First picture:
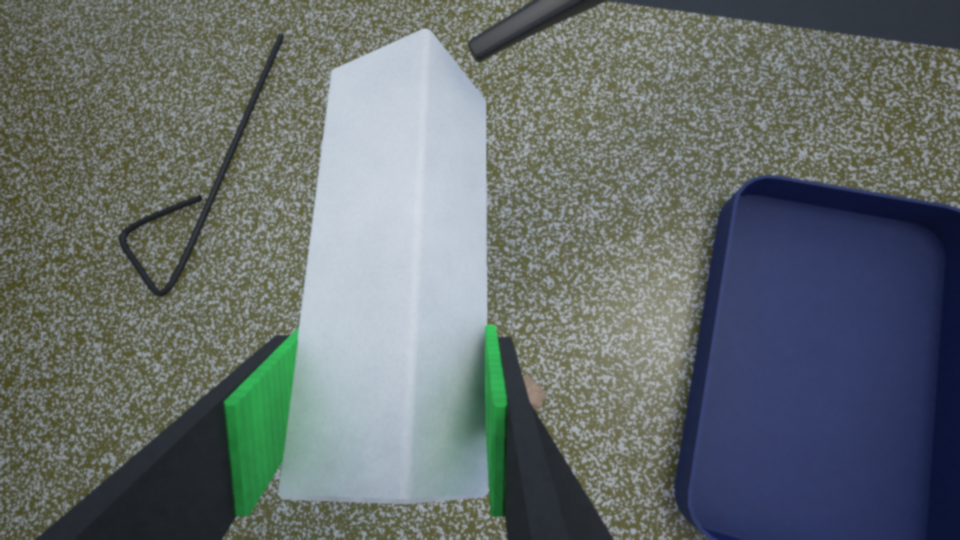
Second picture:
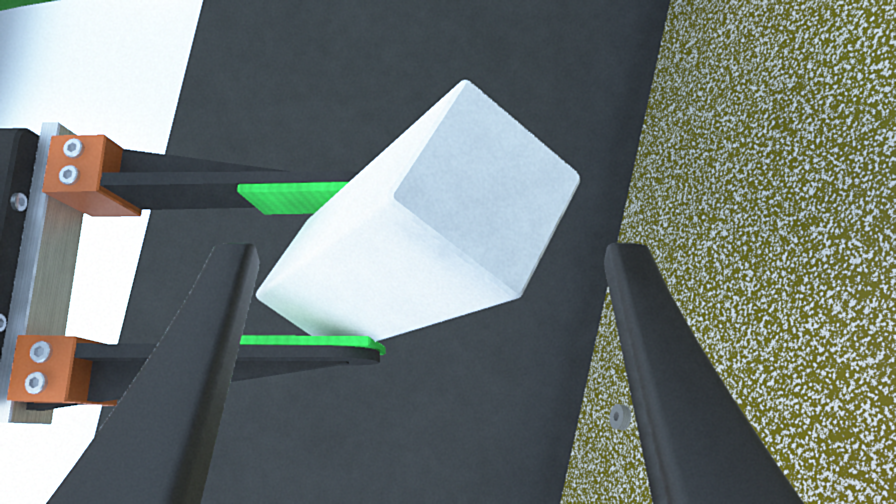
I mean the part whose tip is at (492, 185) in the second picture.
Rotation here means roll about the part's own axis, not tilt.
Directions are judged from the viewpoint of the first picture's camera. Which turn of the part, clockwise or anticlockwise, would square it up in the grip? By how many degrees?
clockwise, 29.3 degrees
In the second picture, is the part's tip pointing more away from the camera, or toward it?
toward
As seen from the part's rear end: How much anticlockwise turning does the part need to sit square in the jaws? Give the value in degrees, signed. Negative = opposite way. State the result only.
-29.3
